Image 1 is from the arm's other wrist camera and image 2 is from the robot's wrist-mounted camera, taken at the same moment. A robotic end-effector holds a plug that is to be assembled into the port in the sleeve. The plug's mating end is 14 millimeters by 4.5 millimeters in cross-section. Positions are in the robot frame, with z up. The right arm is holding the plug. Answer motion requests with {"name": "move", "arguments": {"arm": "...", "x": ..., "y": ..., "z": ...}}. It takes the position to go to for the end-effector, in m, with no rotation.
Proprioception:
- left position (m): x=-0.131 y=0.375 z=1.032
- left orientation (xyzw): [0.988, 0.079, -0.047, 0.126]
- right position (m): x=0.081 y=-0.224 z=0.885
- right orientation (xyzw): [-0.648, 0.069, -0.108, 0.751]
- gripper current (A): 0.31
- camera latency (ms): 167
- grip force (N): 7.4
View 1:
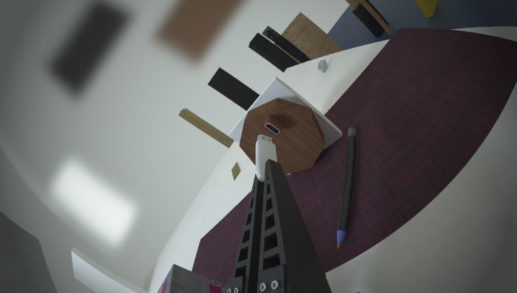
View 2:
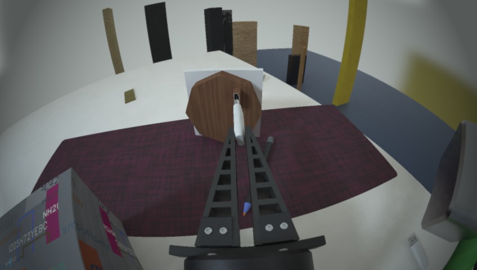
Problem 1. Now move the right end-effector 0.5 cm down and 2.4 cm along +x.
{"name": "move", "arguments": {"arm": "right", "x": 0.105, "y": -0.224, "z": 0.880}}

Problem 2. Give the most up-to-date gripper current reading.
0.31 A
